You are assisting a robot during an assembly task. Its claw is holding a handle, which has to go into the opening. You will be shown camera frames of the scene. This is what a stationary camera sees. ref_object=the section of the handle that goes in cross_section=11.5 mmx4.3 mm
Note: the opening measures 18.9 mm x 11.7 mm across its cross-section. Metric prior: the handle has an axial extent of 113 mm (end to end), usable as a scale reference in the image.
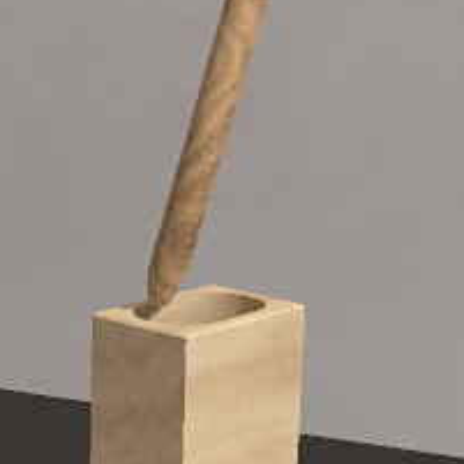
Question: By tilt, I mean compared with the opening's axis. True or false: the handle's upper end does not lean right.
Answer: false
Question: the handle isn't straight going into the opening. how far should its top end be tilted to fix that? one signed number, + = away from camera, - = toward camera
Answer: -3°
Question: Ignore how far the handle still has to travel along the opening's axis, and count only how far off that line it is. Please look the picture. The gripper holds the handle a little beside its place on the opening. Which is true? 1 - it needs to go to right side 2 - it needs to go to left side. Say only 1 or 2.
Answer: 1
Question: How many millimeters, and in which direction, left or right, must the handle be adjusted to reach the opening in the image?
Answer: 5.1 mm, right
